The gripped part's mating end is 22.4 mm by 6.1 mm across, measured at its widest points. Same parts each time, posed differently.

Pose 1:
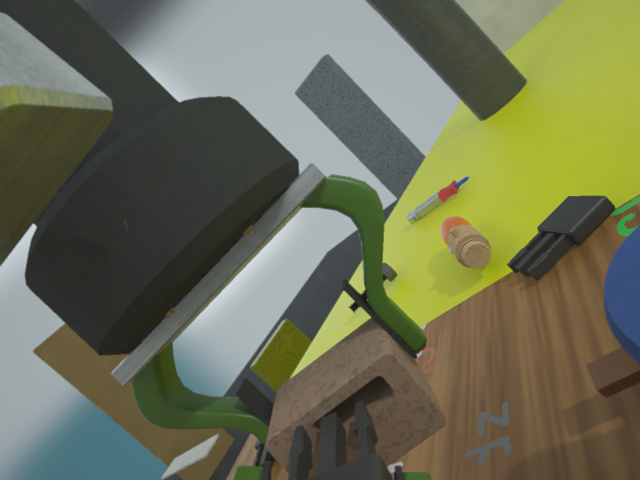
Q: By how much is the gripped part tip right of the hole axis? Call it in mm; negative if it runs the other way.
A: -6

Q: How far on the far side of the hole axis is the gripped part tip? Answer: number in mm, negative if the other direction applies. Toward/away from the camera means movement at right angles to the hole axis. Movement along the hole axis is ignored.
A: 3

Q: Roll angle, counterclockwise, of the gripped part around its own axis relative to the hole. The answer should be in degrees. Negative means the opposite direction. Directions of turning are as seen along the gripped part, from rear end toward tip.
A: -13

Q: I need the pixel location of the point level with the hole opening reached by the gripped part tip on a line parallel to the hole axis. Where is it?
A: [333, 421]

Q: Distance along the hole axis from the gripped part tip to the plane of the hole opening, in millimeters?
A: 1 mm

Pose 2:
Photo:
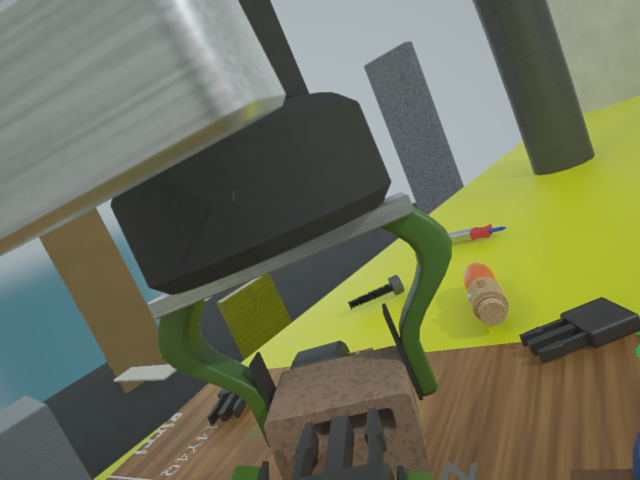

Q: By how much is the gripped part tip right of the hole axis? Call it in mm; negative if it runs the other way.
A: -3

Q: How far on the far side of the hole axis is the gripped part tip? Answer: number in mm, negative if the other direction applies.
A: -6

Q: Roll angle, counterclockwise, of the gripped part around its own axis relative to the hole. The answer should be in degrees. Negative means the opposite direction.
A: 2

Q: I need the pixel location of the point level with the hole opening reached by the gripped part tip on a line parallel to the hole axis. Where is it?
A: [344, 408]

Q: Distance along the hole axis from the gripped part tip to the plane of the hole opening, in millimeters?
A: 8 mm

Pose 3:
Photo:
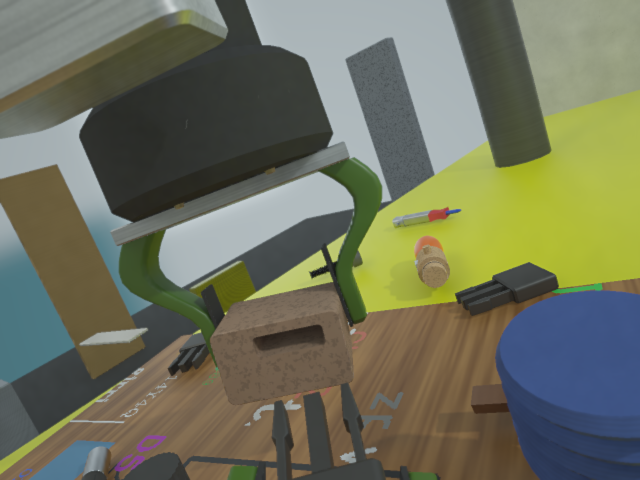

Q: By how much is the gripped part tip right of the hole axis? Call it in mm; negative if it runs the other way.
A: 10

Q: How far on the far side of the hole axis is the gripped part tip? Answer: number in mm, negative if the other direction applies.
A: 0

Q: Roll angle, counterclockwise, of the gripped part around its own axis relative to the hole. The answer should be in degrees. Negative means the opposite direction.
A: 1

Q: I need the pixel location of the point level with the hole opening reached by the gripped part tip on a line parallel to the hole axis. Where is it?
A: [318, 347]

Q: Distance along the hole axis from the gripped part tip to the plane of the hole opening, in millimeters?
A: 31 mm

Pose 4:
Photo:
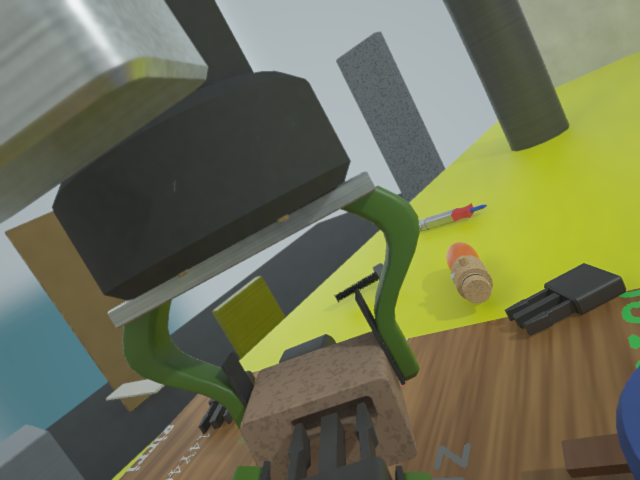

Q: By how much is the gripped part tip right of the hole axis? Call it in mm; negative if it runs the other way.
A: 0

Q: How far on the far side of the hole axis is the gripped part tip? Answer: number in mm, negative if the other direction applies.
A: 0

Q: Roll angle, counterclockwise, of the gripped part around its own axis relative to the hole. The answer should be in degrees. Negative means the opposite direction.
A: 0

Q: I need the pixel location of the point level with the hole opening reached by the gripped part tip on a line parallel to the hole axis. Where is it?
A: [333, 418]

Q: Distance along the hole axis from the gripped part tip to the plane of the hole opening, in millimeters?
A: 2 mm

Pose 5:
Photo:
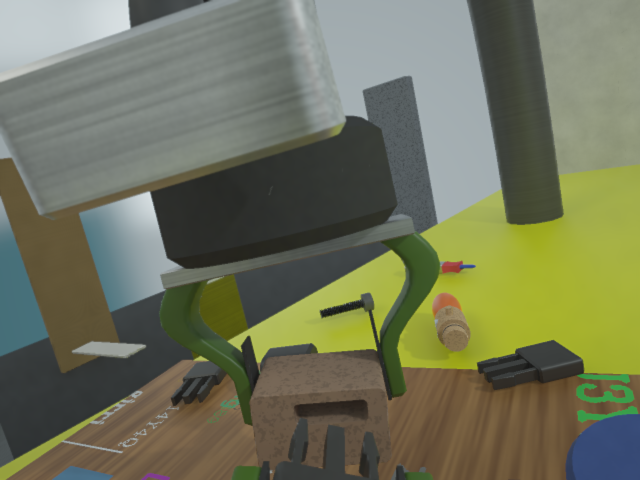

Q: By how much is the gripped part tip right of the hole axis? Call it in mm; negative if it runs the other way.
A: 1

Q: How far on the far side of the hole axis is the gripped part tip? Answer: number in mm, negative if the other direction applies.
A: -7

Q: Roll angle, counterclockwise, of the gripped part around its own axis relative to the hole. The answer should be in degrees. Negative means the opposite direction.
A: -16

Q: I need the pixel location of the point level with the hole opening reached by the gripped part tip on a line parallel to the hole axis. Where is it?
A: [335, 393]

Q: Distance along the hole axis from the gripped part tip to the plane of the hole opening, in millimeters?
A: 23 mm

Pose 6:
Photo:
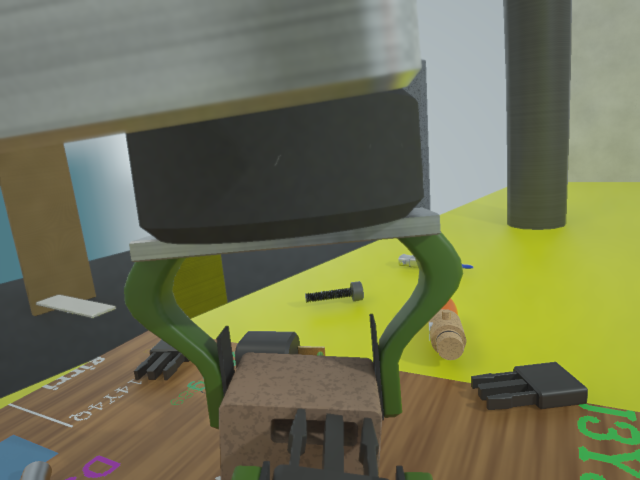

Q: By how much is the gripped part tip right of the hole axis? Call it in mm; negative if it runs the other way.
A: 5

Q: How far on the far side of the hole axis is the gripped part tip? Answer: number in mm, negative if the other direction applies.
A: -3

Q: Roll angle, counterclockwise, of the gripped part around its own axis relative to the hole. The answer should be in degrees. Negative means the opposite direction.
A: -6

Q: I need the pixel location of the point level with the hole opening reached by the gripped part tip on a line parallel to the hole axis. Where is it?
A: [333, 422]

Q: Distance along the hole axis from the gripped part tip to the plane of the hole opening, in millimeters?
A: 0 mm

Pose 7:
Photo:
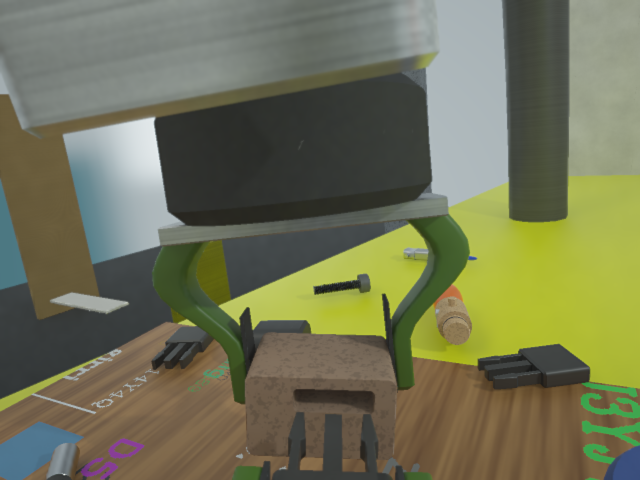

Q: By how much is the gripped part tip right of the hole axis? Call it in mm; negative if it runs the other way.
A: 0

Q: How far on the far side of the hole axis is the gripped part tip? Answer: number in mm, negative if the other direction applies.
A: 0

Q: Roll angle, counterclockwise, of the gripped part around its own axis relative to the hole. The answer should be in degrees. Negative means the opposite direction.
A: 0

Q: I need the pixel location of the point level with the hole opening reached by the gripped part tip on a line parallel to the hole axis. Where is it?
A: [333, 401]

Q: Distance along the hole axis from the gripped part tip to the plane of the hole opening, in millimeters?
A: 10 mm
